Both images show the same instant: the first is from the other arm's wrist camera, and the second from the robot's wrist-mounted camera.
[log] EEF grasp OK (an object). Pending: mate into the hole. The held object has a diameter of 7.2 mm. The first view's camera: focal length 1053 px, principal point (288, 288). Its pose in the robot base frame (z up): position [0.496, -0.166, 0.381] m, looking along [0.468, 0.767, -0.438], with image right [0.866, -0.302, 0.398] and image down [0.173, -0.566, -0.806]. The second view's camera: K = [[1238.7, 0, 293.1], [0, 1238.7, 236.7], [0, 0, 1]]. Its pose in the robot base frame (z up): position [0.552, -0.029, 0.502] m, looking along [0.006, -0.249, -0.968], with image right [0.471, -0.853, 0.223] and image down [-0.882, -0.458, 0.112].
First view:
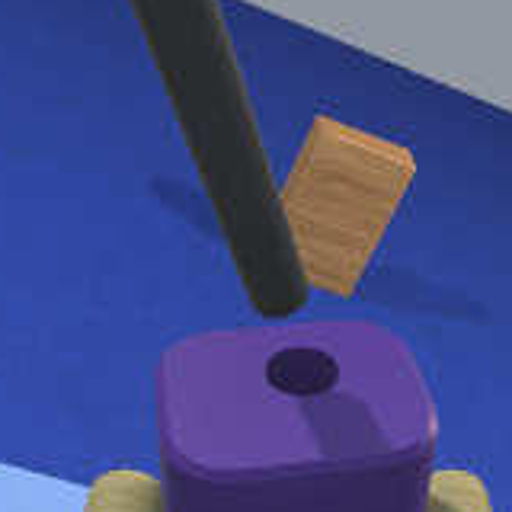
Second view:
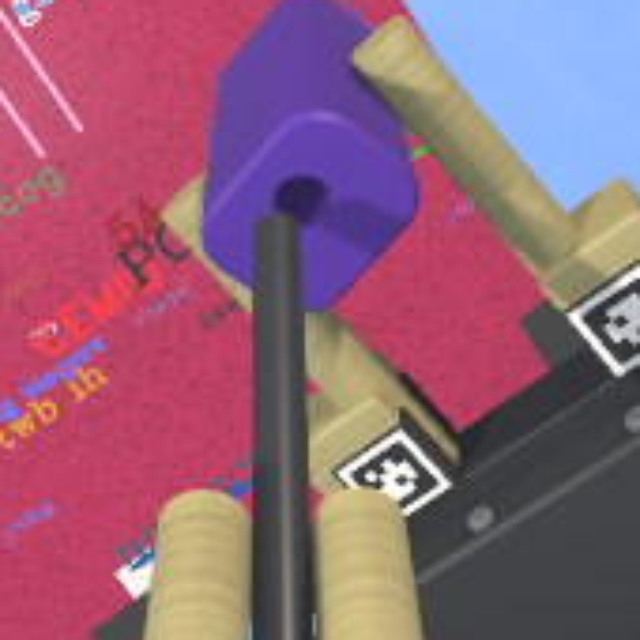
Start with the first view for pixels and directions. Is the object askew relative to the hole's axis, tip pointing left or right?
Right
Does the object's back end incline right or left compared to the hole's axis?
Left
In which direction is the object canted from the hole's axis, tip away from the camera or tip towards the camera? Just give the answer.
Away
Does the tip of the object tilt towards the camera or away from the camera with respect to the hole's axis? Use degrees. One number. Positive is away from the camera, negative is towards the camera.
16.4
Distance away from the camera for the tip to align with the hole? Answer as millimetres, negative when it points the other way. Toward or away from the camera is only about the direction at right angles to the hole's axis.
-2.6
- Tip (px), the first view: (279, 293)
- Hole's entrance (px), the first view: (302, 371)
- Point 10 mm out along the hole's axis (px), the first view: (305, 304)
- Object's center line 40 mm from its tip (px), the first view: (181, 21)
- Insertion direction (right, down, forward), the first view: [-0.02, 0.81, 0.59]
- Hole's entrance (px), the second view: (302, 201)
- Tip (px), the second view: (276, 229)
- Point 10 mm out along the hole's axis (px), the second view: (303, 231)
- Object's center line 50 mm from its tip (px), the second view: (281, 538)
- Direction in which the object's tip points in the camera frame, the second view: [-0.02, -0.74, 0.67]
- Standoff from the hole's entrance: 9.6 mm
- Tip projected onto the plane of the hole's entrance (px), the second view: (276, 201)
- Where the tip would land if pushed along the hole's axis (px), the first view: (277, 356)
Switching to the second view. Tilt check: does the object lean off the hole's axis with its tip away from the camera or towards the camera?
Towards
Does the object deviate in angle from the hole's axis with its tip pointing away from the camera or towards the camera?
Towards
